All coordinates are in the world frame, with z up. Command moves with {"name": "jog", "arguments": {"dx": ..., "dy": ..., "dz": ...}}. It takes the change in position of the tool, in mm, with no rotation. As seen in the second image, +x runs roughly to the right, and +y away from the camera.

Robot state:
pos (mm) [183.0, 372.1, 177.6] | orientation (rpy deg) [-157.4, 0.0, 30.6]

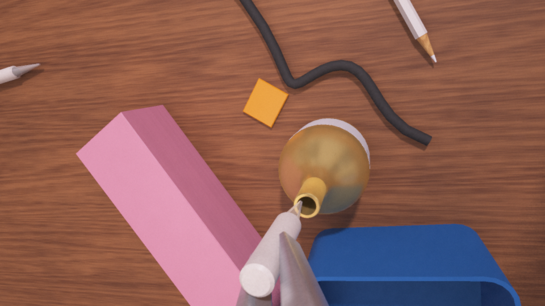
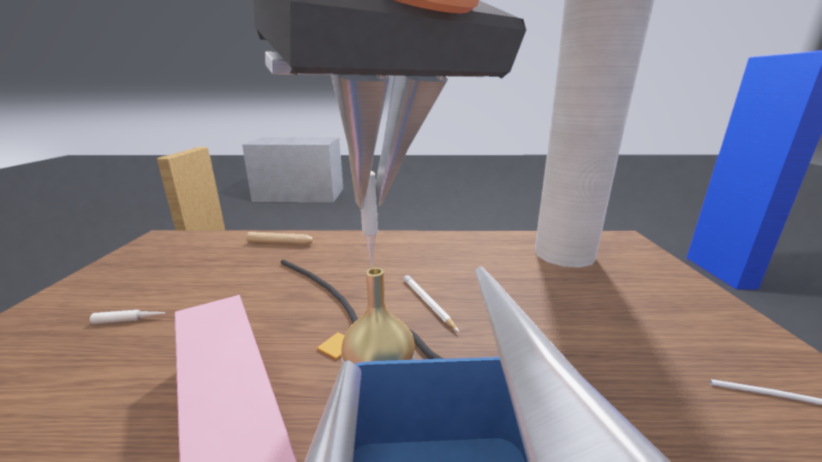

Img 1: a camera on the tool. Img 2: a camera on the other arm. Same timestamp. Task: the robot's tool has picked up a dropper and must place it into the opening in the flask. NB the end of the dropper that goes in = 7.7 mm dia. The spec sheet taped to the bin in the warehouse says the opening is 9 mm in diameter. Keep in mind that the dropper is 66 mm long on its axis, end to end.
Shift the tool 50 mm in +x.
{"name": "jog", "arguments": {"dx": 50.0, "dy": 0.0, "dz": 0.0}}
